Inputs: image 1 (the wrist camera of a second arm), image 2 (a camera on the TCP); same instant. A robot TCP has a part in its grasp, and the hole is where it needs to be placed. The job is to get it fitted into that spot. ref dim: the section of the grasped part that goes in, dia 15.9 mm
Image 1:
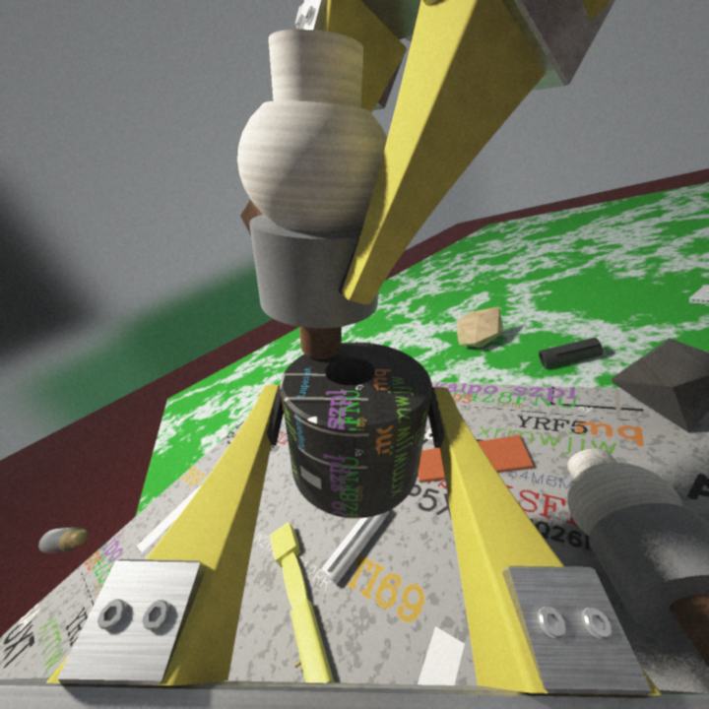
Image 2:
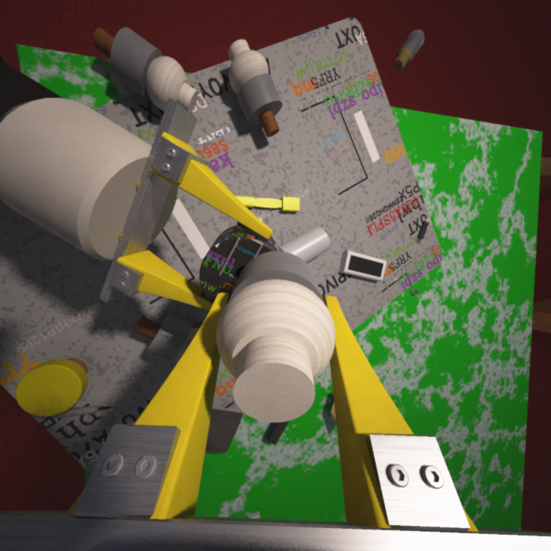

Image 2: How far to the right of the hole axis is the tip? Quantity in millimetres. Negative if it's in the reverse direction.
18.0

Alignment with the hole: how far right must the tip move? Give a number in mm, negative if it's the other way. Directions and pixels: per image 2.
-18.0

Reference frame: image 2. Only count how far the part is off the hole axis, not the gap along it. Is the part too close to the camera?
Yes.

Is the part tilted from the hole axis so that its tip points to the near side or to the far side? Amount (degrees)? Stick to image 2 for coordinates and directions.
Far side, 0.3°

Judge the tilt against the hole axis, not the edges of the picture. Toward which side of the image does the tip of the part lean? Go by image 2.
Right
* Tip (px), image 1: (321, 348)
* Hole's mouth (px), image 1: (350, 370)
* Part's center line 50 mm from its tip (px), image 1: (319, 210)
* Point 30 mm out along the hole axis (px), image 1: (350, 289)
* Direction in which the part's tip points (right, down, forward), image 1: [-0.05, 0.82, 0.56]
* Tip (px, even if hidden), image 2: (277, 273)
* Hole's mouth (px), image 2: (248, 278)
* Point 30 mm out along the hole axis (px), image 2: (246, 302)
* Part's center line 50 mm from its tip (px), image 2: (276, 320)
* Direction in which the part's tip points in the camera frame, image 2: [0.02, -0.38, 0.92]
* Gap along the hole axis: 1.6 mm
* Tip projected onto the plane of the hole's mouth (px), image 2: (277, 272)
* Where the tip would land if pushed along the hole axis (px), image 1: (321, 351)

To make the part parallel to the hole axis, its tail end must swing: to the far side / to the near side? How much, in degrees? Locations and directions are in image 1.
Far side, 4.9°

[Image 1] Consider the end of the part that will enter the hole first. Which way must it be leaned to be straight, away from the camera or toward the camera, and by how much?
Toward the camera, 4.9°

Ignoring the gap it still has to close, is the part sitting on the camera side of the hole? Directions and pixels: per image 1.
No

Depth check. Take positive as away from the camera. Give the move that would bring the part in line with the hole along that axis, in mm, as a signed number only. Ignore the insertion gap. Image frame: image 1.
-14.8
